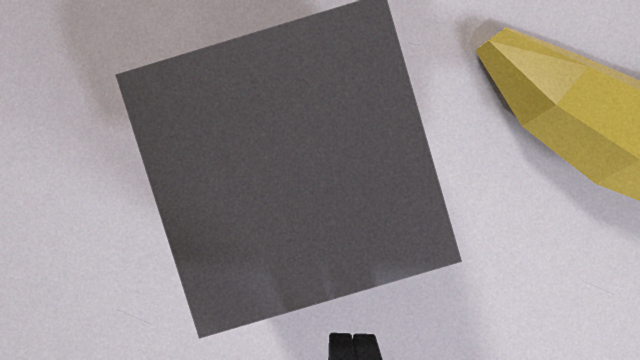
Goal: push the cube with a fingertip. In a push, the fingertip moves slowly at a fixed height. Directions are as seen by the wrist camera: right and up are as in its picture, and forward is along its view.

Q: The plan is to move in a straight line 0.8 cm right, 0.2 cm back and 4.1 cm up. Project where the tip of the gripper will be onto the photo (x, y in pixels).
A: (384, 197)

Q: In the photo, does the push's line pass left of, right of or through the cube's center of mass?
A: Right of it

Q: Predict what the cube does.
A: It slides, and turns counterclockwise by about 25° (seen from above).

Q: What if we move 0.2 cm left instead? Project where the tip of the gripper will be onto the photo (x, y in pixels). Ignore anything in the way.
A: (343, 347)

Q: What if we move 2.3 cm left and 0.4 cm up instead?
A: (267, 331)
